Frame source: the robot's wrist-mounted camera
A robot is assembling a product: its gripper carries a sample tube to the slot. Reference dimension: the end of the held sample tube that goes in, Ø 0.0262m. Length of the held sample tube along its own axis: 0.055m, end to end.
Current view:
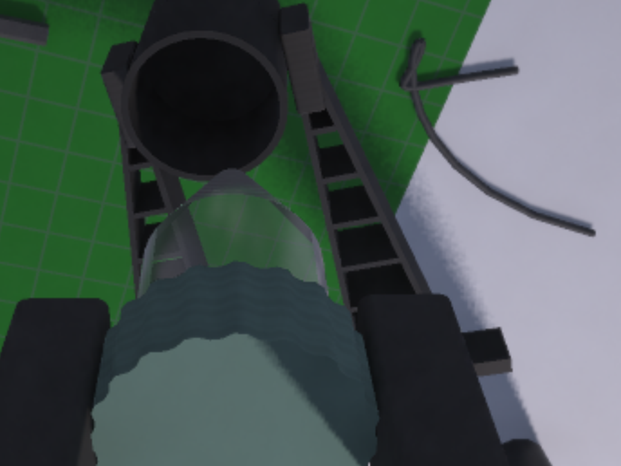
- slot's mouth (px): (203, 110)
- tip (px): (231, 185)
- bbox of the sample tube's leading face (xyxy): [212, 168, 251, 201]
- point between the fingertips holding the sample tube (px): (233, 331)
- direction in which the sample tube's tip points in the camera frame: [-0.01, -0.53, 0.85]
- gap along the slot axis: 27.9 mm
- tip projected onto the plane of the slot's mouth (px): (238, 111)
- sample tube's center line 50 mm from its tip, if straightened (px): (213, 408)

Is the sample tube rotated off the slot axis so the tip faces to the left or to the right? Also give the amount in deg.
left, 2.8°
